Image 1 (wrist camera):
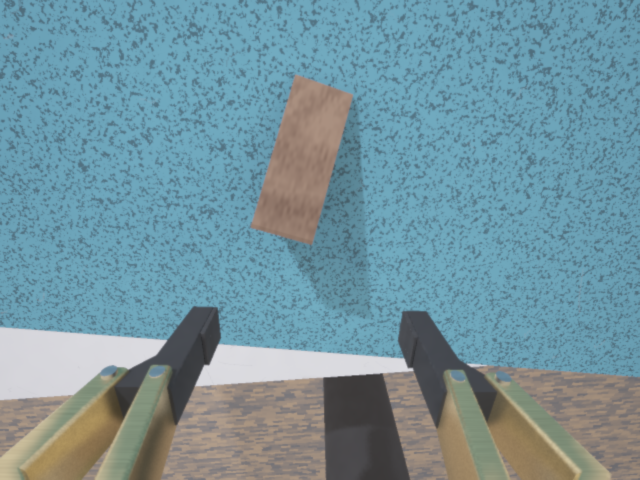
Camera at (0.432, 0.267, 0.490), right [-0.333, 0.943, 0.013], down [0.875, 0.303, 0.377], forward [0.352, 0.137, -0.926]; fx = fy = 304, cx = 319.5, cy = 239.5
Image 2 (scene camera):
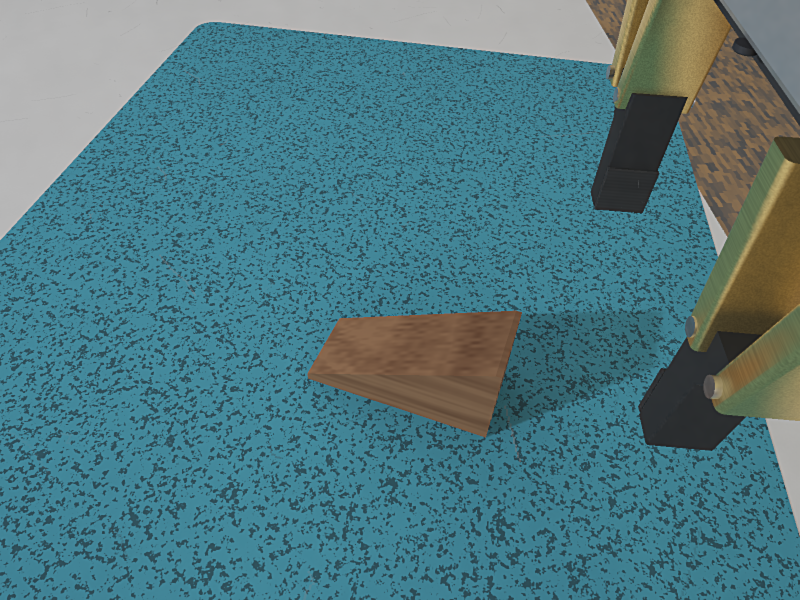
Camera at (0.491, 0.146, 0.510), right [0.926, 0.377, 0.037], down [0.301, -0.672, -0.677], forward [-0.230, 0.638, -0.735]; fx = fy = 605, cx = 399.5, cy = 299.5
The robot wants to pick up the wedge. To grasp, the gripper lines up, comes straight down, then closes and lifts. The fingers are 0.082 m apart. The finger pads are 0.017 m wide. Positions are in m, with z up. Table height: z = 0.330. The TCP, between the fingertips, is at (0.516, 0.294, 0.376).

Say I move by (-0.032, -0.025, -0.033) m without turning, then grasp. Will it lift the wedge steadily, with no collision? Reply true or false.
true

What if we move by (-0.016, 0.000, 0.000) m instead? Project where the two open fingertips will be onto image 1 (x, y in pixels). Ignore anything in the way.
(227, 293) and (415, 297)

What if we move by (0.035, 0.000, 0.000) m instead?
(205, 377) and (370, 380)
